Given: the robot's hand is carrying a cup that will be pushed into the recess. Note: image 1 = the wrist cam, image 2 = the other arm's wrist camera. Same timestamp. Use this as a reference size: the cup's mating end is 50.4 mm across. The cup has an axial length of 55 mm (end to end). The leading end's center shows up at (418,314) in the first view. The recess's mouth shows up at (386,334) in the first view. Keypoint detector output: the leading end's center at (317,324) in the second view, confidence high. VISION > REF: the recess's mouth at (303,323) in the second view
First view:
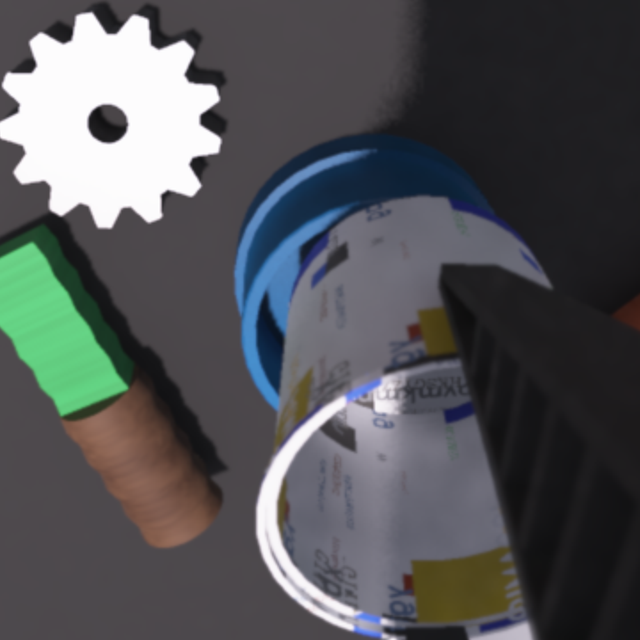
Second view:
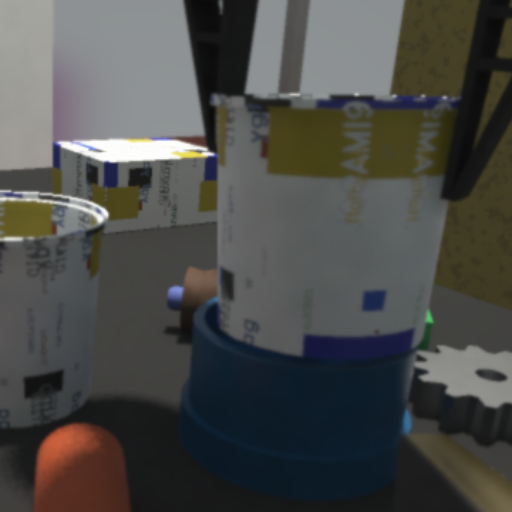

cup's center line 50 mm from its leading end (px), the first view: (454,496)
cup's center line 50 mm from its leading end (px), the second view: (335,120)
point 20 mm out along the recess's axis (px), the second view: (312,250)
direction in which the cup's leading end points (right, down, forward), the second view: [-0.01, 0.95, 0.31]
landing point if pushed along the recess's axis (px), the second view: (315,335)
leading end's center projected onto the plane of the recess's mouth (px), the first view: (415,307)
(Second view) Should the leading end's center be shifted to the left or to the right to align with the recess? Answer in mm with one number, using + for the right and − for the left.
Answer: -3.5
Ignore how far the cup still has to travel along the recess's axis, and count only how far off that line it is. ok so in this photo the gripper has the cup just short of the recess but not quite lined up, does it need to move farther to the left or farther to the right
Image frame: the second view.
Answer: farther to the left
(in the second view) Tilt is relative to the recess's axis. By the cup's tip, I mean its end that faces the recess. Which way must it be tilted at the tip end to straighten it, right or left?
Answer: left
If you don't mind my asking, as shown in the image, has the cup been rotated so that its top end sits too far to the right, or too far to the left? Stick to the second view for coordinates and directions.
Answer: Its top end sits 2.5° too far to the left.
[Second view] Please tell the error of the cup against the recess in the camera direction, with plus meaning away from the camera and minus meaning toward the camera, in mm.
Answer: -7.5 mm
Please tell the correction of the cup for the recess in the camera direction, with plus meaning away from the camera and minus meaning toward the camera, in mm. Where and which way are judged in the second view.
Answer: +7.5 mm
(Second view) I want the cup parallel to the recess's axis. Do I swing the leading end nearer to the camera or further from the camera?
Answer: further
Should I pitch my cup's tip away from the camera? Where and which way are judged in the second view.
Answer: Yes.
